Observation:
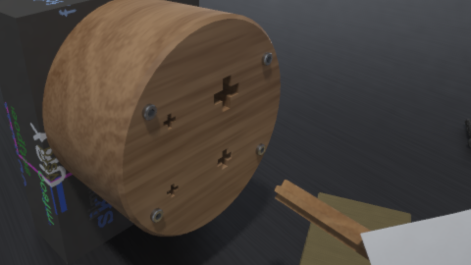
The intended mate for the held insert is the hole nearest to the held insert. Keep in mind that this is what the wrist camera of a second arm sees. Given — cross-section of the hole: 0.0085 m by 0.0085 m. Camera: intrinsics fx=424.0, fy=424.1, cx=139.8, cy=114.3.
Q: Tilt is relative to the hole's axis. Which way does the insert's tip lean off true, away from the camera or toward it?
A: Away
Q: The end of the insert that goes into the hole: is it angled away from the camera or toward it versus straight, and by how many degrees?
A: Away from the camera, 6°
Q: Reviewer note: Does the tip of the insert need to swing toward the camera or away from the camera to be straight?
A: The tip needs to swing 6° toward the camera.
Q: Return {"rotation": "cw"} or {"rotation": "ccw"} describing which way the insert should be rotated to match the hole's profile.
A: {"rotation": "ccw"}
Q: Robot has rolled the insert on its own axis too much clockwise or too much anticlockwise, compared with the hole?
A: clockwise
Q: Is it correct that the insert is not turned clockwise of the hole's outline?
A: No
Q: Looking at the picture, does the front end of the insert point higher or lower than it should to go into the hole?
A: higher
